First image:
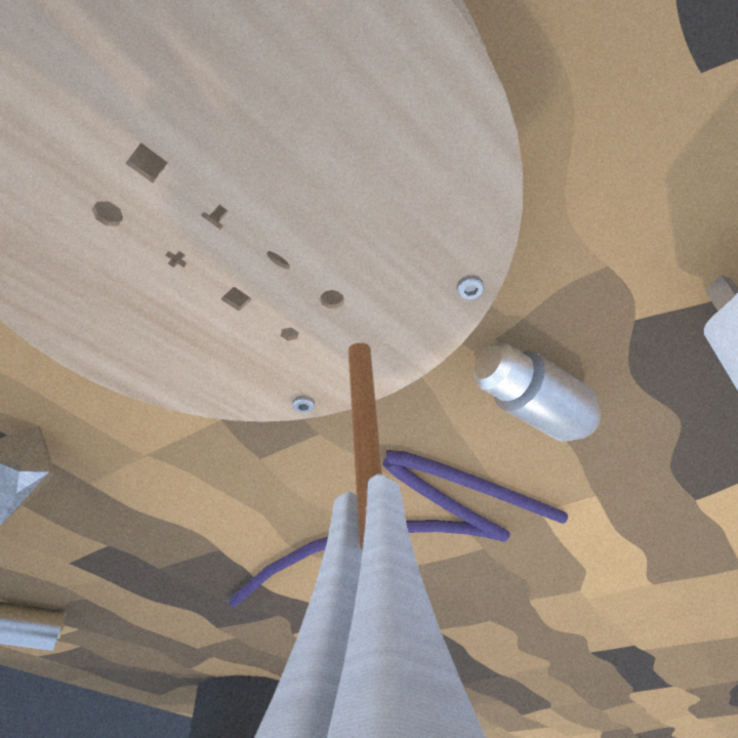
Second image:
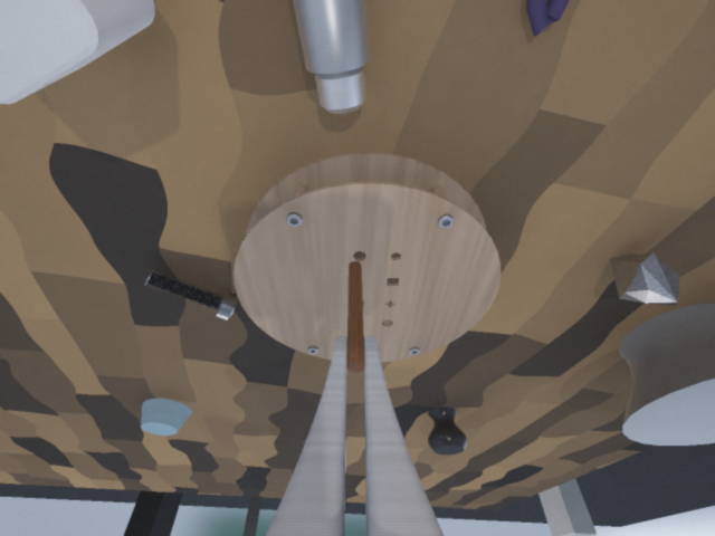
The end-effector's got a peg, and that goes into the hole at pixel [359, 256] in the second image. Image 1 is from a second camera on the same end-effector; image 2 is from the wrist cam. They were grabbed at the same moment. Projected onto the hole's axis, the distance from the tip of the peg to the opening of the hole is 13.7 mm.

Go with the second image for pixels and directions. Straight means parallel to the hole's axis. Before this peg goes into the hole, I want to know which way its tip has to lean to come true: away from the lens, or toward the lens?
Toward the lens
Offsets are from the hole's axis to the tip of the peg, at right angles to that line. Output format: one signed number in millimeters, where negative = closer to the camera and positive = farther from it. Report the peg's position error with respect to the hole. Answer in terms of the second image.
-7.3
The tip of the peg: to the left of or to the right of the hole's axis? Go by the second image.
Left
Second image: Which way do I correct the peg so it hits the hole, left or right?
right
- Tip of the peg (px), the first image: [359, 350]
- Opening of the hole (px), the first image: [332, 299]
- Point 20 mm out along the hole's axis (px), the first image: [329, 358]
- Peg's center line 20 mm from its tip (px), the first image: [364, 421]
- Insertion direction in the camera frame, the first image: [-0.01, -0.73, 0.69]
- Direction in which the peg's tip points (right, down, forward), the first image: [-0.07, -0.77, 0.63]
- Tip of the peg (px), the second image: [355, 266]
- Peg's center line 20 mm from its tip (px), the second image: [355, 302]
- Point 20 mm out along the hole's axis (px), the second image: [359, 290]
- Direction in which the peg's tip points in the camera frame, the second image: [-0.01, -0.64, 0.77]
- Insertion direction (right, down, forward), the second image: [0.00, -0.71, 0.71]
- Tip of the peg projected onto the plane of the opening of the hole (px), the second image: [355, 243]
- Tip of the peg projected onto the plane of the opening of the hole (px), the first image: [359, 311]
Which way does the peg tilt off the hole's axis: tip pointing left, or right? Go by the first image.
Left
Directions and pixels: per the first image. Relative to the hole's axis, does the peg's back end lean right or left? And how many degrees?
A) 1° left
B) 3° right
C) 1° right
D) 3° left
B
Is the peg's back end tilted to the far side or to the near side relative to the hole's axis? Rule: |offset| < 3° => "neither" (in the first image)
Far side
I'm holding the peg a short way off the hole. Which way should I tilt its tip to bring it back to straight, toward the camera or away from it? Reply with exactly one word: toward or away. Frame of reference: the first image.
away
